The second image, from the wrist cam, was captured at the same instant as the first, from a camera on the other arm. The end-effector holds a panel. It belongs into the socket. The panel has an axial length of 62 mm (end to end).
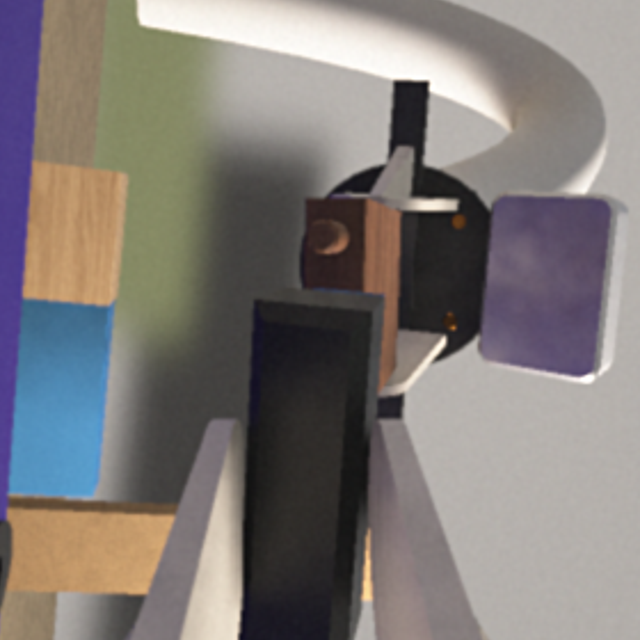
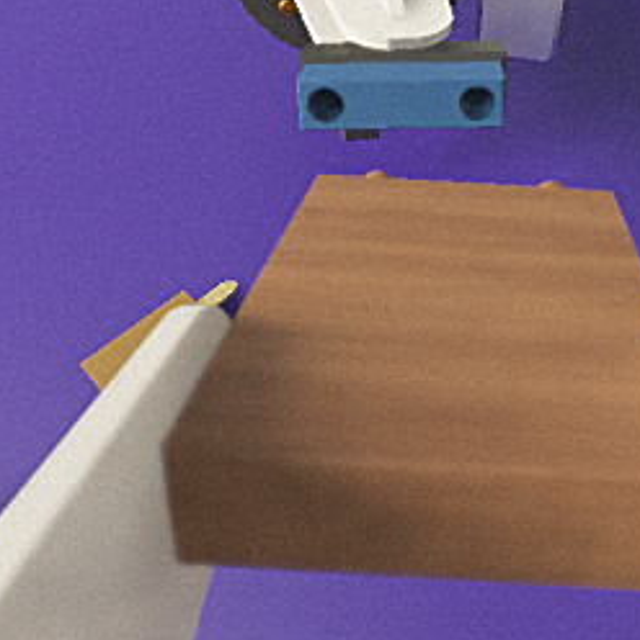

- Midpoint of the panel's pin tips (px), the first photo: (320, 315)
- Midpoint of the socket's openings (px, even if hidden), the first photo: (341, 417)
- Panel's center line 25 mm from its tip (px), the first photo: (349, 301)
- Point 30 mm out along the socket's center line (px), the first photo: (372, 364)
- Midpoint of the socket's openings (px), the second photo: (401, 104)
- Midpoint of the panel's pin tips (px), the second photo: (465, 191)
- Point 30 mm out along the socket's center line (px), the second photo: (390, 171)
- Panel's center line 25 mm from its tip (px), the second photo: (459, 273)
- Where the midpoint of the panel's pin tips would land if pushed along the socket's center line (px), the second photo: (461, 147)
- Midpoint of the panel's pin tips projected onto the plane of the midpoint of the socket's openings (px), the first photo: (289, 338)

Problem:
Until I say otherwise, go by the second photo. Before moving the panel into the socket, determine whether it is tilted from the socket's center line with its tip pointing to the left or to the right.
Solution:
Right

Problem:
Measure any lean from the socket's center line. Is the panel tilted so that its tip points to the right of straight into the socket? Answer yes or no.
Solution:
yes

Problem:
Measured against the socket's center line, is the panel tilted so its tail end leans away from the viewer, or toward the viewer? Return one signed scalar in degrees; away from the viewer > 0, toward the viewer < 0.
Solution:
-1

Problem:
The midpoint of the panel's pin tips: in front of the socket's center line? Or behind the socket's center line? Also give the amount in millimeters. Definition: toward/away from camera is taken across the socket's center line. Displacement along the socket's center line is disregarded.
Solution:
Behind, 8 mm

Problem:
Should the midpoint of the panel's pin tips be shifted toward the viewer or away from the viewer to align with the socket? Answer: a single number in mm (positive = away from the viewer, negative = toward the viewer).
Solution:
-8

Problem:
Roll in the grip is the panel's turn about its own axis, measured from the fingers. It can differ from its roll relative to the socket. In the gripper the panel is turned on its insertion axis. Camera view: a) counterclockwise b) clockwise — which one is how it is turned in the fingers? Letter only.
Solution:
b

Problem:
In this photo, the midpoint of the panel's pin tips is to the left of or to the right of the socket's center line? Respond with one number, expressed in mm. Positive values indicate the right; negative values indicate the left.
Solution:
11

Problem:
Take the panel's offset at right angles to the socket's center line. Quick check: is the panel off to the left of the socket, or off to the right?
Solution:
It's off to the right.

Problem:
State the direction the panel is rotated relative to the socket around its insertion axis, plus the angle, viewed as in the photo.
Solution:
clockwise, 3°

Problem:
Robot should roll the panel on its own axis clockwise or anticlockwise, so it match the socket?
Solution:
anticlockwise

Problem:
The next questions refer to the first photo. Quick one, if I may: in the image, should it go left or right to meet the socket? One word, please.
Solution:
right

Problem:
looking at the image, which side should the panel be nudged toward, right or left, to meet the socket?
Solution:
right
